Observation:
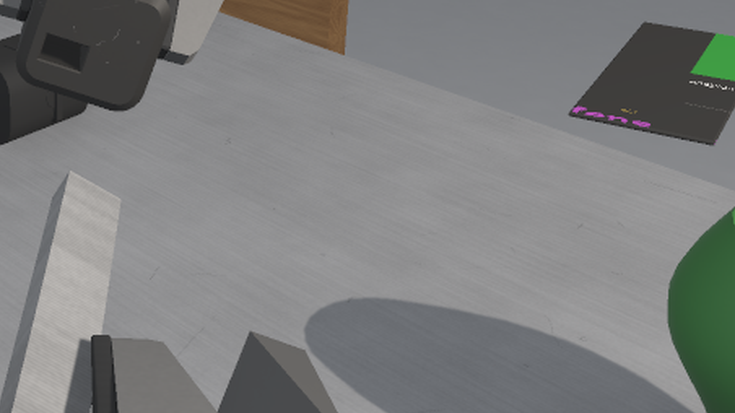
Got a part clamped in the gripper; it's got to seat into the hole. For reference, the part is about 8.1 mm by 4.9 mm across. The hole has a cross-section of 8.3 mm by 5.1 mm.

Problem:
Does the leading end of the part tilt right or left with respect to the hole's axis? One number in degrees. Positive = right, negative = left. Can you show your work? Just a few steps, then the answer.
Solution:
Leading end at [86, 198]
30 mm back along its center line: [62, 316]
If it were straight, that would be at [87, 298]
The difference has a component of 24.3 px left
At about 8.73 px/mm, that's 24.3 / 8.73 = 2.8 mm
Its rear end leans asin(2.8 / 30) = 5° that way, so its leading end points right
Answer: +5
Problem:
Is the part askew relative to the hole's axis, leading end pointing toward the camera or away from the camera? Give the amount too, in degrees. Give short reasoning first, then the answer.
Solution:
If it were straight, the part would be seen about 22° from end-on
It's seen about 28° from end-on
Its rear end leans 28 - 22 = 6° away from the camera, so its leading end points toward the camera
Answer: 6° toward
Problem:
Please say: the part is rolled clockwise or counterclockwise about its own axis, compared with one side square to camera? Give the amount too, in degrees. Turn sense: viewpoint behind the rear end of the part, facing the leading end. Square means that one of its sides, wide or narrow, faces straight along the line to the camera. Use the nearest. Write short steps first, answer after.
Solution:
Across its leading end, its midline runs from [61, 183] to [112, 212]
Square to the camera, that would run from [57, 191] to [115, 204]
So it's rolled about 20° clockwise
Answer: 20° clockwise
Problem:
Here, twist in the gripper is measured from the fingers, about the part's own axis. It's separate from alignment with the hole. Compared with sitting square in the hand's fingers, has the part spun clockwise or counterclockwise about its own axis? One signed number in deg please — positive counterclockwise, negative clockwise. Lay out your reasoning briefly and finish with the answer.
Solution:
Across its leading end, its midline runs from [61, 183] to [112, 212]
Square in the fingers, that would run from [57, 195] to [116, 200]
So it's rolled about 28° clockwise
Answer: -28
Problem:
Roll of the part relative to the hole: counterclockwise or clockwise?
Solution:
clockwise
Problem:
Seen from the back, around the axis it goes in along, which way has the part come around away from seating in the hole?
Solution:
Clockwise
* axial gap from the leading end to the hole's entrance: 69.4 mm
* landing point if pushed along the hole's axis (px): [85, 58]
